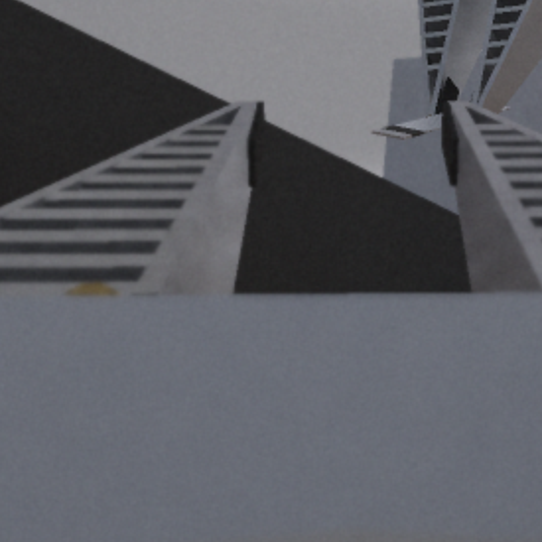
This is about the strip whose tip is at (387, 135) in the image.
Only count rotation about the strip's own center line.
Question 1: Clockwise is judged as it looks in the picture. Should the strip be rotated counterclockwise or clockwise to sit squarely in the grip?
Counterclockwise

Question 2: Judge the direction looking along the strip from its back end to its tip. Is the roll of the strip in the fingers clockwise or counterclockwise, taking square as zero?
Counterclockwise

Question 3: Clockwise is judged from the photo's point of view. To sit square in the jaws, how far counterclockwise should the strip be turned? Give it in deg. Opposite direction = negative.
+12
